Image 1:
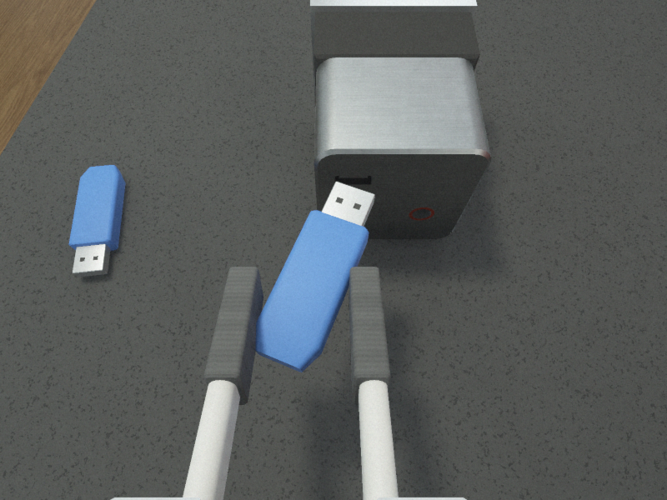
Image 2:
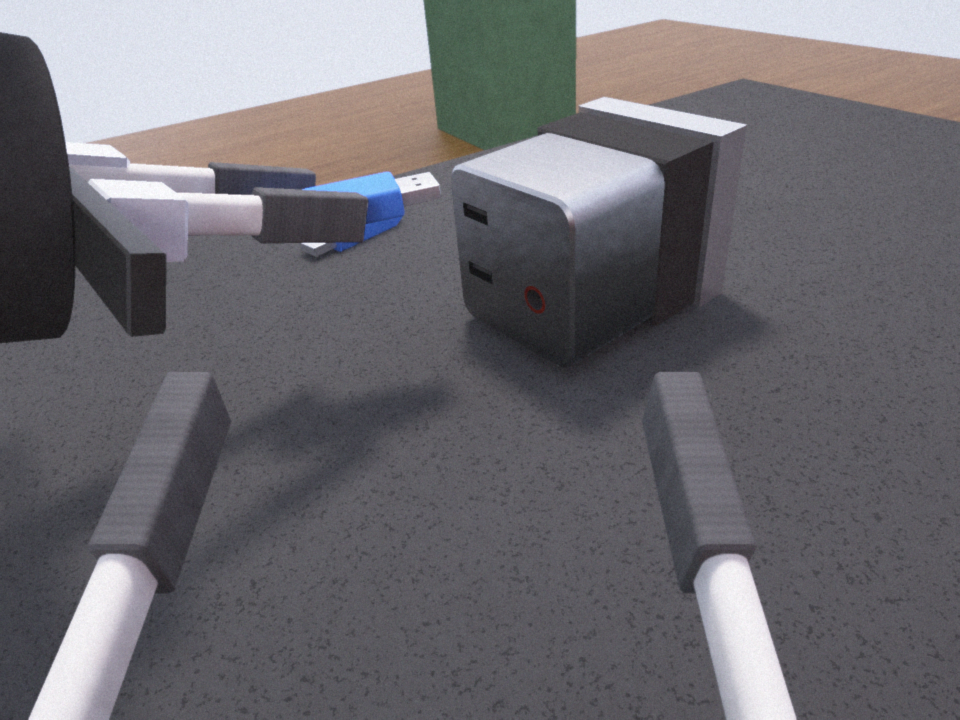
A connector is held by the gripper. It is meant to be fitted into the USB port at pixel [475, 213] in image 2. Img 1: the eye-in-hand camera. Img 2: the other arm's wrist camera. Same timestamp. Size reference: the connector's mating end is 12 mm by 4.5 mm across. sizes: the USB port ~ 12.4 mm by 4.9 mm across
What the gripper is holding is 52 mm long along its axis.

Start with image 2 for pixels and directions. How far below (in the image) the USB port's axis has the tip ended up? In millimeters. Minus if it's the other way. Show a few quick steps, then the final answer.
Tip at [435, 185], USB port at [475, 213]
Gap along the axis ≈ 13.9 mm
Pushed straight in, it lands at [470, 172]
Its miss has a component of 40.5 px toward the top of the picture
Scale that way ≈ 3.2 px/mm
Offset = 40.5 / 3.2 = 12.7 mm
Answer: -12.7

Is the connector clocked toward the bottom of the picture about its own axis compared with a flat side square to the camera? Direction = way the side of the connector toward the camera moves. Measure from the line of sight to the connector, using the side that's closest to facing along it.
yes

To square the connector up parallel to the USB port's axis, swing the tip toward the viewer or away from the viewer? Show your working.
If it were straight, the connector would be seen about 58° from end-on
It's seen about 79° from end-on
Its back end leans 79 - 58 = 21° away from the viewer, so its tip points toward the viewer
Answer: away

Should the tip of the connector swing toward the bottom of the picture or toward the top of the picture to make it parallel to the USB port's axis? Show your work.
Tip at [435, 185]
10 mm back along its center line: [403, 191]
If it were straight, that would be at [408, 195]
The difference has a component of 5.2 px toward the top of the picture
At about 3.45 px/mm, that's 5.2 / 3.45 = 1.5 mm
Its back end leans asin(1.5 / 10) = 9° that way, so its tip points toward the bottom of the picture
Answer: up

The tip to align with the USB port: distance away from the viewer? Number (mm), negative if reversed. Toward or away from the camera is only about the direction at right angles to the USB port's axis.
+5.9

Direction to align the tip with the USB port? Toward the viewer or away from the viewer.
away

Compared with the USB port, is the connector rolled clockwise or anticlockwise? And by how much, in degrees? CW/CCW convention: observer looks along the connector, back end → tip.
0°
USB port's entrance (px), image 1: [353, 180]
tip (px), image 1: [355, 191]
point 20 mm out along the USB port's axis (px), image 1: [354, 233]
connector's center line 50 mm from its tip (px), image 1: [282, 353]
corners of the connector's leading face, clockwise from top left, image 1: [335, 180], [375, 194], [374, 202], [335, 189]
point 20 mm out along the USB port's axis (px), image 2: [425, 234]
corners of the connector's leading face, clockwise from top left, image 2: [429, 171], [439, 184], [441, 198], [431, 185]
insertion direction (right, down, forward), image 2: [0.77, -0.42, 0.49]
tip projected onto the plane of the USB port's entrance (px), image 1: [354, 153]
